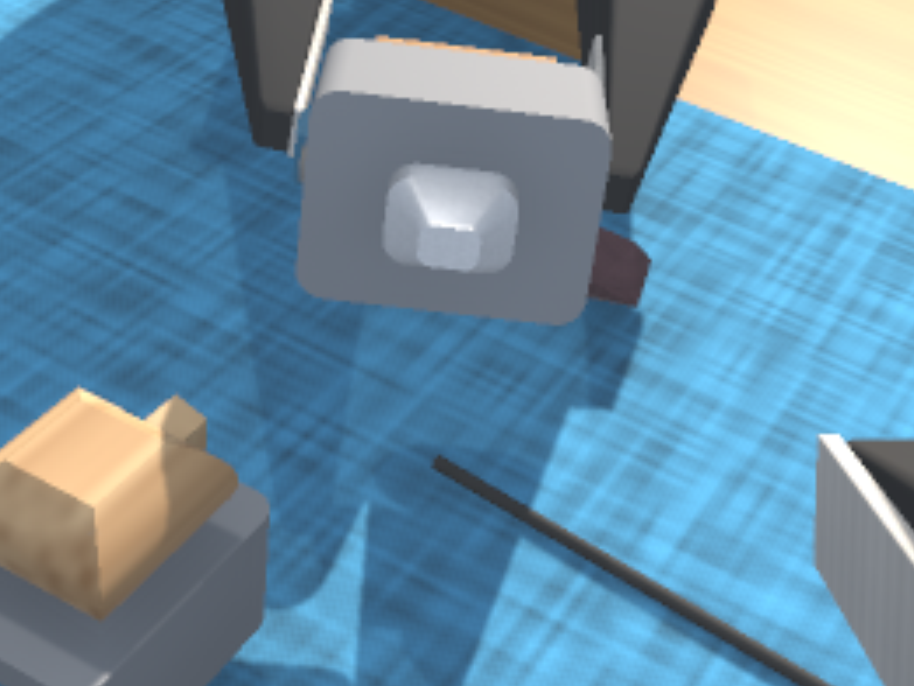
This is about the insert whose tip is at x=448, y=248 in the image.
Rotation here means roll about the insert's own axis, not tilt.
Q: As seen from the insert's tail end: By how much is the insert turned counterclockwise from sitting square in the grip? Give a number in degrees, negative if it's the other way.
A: -4.1
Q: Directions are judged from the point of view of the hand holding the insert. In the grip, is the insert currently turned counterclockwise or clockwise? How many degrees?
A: 4.1 degrees clockwise
